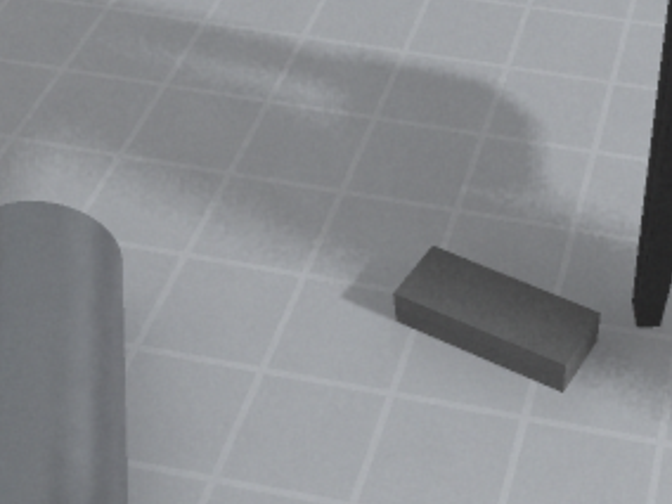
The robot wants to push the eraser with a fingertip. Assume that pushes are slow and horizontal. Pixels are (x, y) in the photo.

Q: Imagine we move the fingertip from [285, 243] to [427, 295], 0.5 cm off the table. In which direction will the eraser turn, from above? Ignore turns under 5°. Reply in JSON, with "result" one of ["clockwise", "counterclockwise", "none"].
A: {"result": "none"}
